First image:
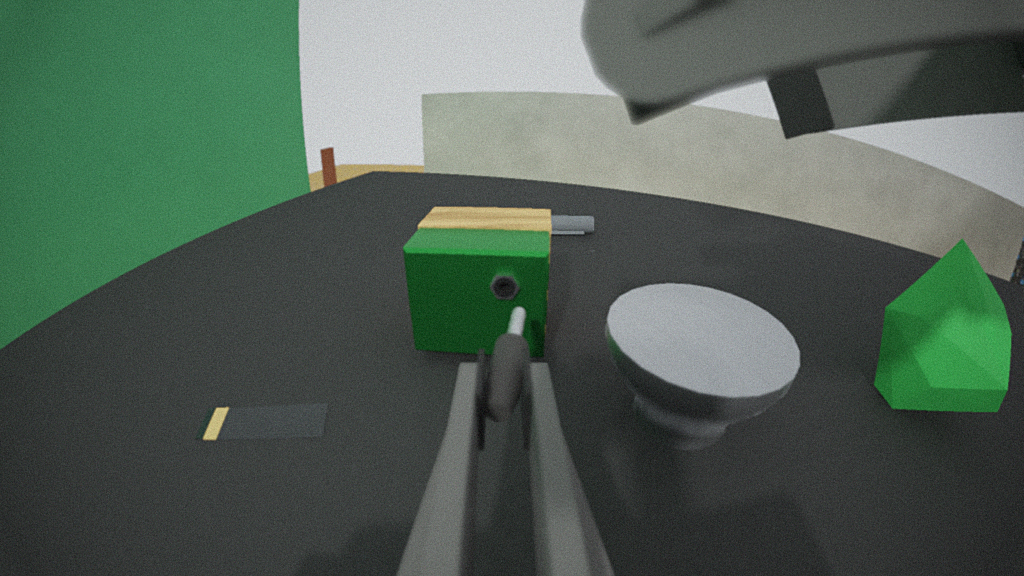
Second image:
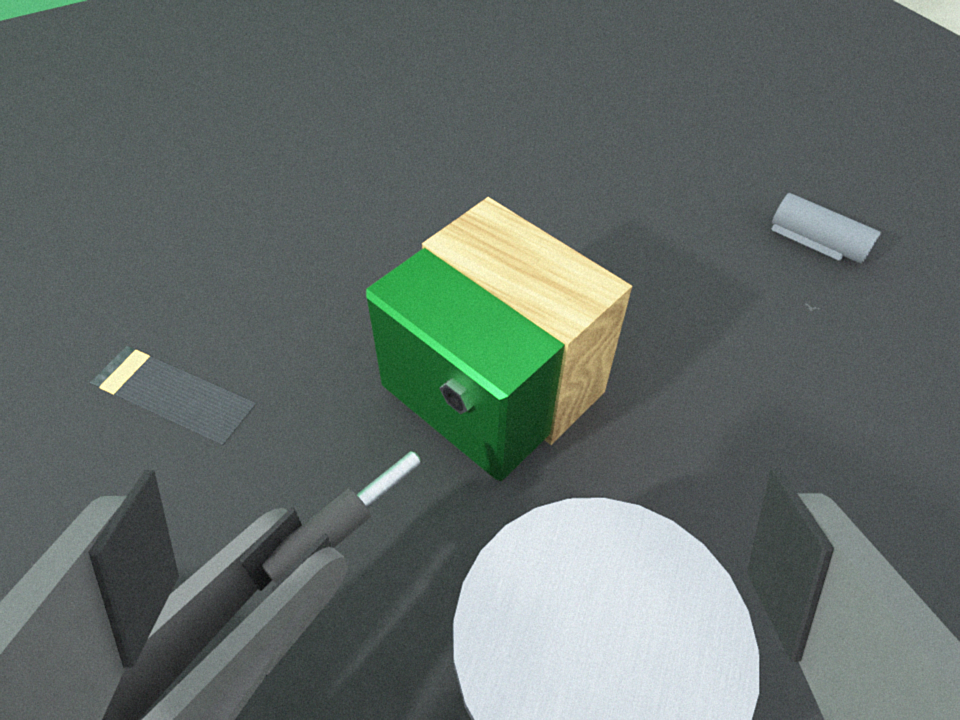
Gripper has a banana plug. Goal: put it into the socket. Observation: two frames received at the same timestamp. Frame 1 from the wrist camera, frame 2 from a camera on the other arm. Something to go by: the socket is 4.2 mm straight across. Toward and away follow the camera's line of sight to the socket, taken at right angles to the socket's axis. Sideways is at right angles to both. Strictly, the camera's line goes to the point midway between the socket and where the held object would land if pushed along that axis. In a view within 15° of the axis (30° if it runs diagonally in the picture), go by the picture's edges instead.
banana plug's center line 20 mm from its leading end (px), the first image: (511, 351)
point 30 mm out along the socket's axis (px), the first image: (494, 336)
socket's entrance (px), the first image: (504, 287)
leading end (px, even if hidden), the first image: (519, 312)
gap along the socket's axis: 19.0 mm

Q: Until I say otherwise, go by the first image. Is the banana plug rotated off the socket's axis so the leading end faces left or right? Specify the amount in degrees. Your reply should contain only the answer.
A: 3° right

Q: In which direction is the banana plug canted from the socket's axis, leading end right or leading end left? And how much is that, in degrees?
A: 3° right
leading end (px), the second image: (416, 456)

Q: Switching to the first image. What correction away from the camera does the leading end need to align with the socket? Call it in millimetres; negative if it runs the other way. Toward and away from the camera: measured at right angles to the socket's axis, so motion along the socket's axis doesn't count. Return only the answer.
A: 2.5

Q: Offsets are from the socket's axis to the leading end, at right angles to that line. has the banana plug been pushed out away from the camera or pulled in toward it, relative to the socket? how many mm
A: pulled in toward the camera, 2.5 mm
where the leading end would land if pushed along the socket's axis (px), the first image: (522, 284)
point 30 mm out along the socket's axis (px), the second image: (367, 473)
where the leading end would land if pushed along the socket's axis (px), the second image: (470, 409)
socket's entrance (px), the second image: (453, 399)
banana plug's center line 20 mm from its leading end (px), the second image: (352, 508)

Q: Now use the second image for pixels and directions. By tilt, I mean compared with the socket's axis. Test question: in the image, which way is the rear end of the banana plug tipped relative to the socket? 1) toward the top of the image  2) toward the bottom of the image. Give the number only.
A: 1

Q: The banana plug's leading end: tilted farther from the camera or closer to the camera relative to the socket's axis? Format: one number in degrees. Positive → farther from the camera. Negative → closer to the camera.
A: -1

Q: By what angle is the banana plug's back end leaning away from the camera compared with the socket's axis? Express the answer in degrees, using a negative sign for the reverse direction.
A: 1

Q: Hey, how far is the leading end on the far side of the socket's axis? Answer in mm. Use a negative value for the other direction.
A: -4.2

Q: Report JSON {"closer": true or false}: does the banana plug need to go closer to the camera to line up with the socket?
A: {"closer": false}
